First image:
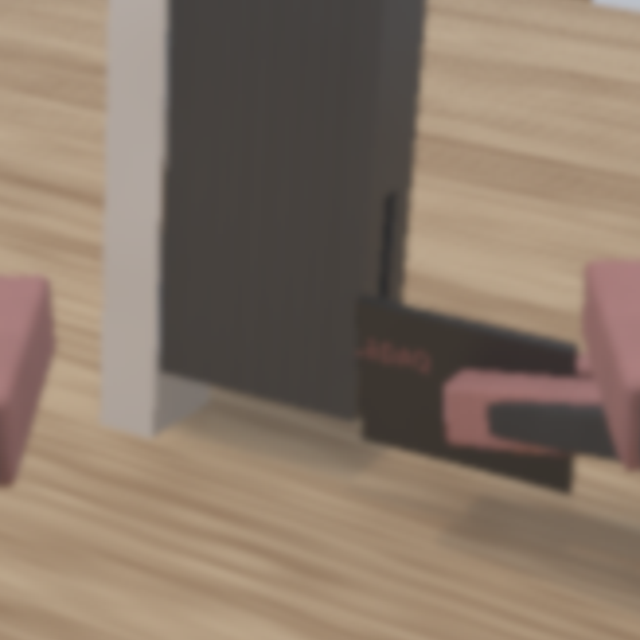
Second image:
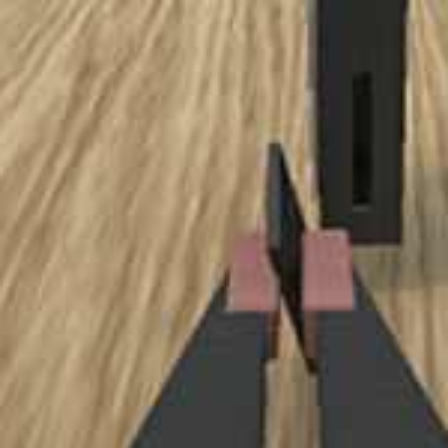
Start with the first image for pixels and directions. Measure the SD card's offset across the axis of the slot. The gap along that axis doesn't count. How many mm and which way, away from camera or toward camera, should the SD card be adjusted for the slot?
7.1 mm away from the camera.
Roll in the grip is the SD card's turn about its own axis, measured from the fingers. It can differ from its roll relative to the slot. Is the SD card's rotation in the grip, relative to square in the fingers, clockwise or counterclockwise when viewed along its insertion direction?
Counterclockwise
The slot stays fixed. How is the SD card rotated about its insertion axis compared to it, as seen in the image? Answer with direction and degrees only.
counterclockwise 14 degrees
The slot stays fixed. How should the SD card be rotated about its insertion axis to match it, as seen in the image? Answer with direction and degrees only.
clockwise 14 degrees
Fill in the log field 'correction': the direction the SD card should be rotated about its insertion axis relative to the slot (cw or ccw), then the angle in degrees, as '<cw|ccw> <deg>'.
cw 14
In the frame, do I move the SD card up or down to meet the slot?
up
